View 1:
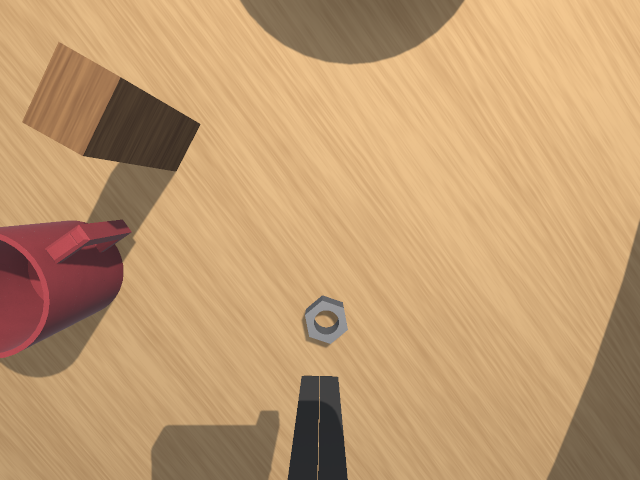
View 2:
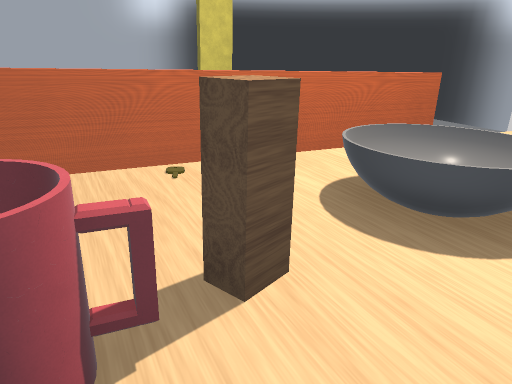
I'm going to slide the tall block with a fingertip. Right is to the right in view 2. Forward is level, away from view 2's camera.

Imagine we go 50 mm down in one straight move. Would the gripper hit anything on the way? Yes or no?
No
